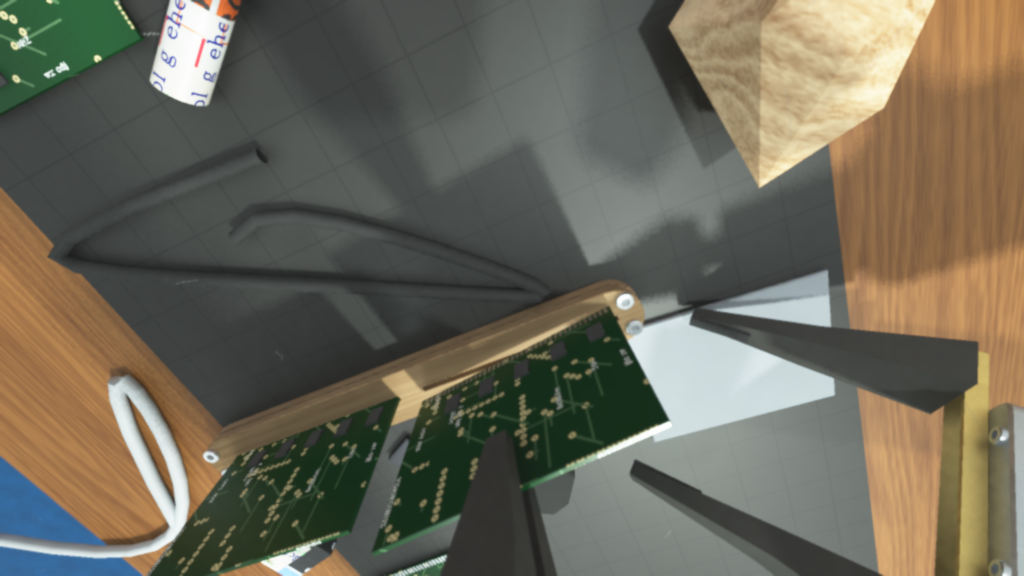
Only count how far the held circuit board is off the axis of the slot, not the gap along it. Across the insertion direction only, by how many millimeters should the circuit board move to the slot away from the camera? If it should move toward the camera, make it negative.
+1.3 mm
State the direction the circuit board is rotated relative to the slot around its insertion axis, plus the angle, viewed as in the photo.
counterclockwise, 7°
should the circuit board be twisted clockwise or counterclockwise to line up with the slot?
clockwise
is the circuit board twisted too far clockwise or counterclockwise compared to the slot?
counterclockwise
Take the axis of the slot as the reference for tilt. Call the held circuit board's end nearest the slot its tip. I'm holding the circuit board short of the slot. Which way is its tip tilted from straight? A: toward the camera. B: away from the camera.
B
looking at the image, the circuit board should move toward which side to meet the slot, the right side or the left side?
the right side
